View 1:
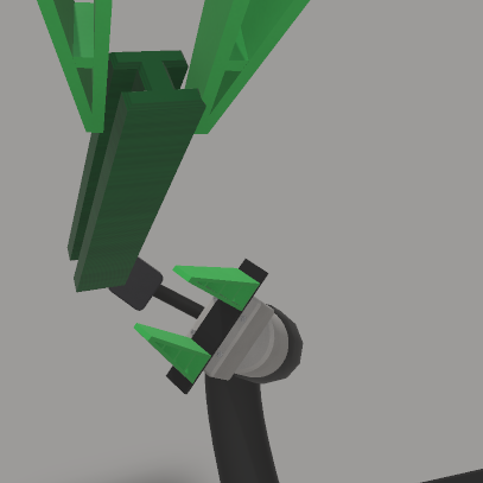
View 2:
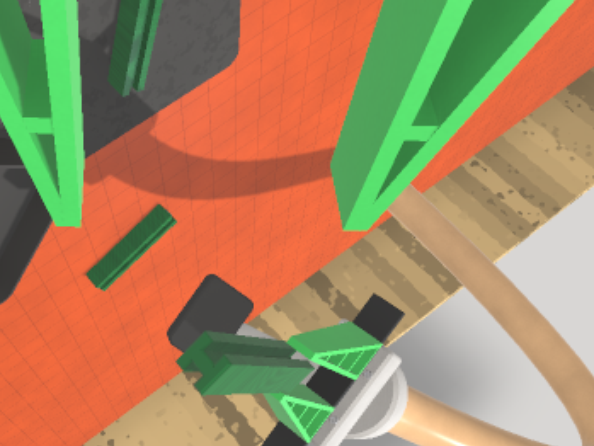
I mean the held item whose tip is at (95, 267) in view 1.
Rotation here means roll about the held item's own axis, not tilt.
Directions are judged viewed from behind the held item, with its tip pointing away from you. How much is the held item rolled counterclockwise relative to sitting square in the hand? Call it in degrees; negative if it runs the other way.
+12
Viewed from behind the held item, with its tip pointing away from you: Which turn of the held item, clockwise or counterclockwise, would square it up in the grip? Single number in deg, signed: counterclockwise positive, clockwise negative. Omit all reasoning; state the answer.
-12
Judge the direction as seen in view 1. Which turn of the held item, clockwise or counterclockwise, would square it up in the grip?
clockwise
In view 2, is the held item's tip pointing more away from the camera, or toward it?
toward
